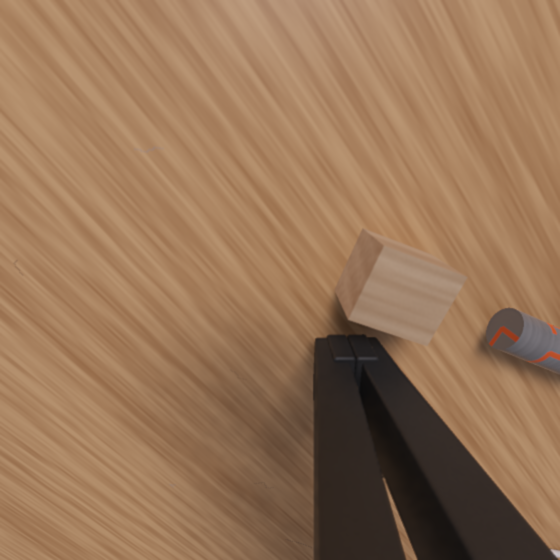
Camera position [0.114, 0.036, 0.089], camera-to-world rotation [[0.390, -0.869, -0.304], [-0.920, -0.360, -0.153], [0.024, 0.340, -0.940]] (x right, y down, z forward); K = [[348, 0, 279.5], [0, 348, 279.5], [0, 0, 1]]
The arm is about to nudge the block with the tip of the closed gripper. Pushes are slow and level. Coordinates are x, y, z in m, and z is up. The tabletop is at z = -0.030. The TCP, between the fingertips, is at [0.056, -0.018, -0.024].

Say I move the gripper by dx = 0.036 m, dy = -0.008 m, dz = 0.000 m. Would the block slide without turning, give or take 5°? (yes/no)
no

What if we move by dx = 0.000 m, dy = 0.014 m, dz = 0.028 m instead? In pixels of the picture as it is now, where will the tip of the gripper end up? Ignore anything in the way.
[322, 399]

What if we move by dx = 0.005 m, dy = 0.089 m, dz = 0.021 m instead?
[84, 286]
